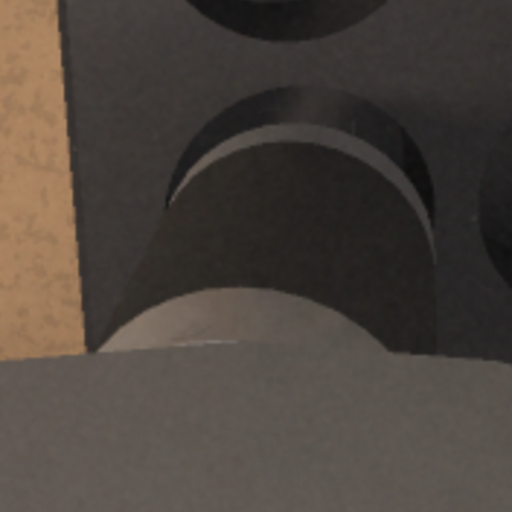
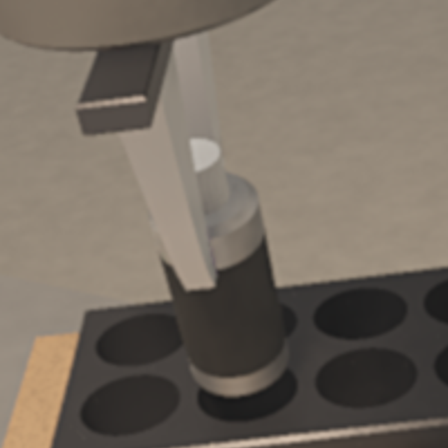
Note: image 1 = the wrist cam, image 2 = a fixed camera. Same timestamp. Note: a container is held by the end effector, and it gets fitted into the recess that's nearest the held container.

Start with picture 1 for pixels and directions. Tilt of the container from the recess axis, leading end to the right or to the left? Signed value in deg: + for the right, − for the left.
10
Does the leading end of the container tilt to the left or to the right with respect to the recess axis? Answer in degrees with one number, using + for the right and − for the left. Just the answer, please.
10
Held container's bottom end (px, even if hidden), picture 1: (298, 248)
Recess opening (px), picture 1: (300, 217)
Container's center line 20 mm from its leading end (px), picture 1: (279, 329)
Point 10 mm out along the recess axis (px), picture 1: (310, 250)
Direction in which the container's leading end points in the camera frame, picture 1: [0.11, -0.31, 0.94]
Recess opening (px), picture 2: (247, 390)
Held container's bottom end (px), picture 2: (241, 364)
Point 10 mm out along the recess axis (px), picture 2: (241, 360)
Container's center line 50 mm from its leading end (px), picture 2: (205, 213)
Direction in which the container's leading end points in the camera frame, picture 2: [0.12, 0.68, 0.72]
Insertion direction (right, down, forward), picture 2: [0.13, 0.80, 0.59]
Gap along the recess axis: 9.3 mm
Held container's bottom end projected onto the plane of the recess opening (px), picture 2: (246, 393)
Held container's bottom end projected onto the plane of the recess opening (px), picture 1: (290, 217)
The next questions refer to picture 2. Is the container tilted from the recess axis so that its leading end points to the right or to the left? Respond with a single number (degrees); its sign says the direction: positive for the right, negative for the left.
1
